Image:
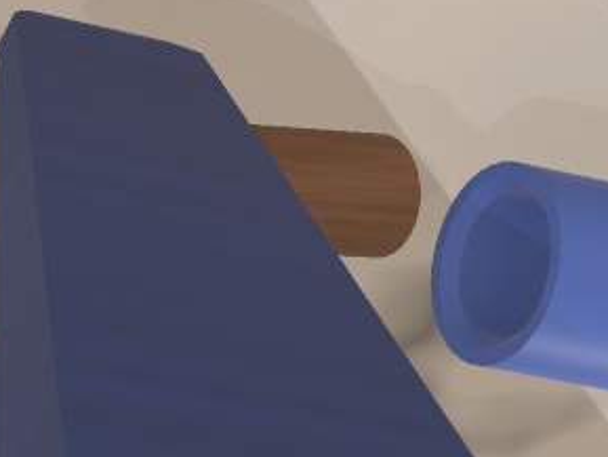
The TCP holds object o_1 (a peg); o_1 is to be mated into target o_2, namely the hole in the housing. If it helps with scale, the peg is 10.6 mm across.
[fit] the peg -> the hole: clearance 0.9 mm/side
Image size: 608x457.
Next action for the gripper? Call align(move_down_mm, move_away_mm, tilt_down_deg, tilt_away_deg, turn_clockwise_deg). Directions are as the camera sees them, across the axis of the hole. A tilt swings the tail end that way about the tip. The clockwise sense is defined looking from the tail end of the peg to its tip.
align(3.6, -5.6, -7, 8, 0)
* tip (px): [378, 195]
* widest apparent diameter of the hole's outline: 150 px
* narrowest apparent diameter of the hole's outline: 91 px
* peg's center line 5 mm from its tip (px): [328, 192]
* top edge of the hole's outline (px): [507, 189]
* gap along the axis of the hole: 8.0 mm
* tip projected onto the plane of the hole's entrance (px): [462, 212]
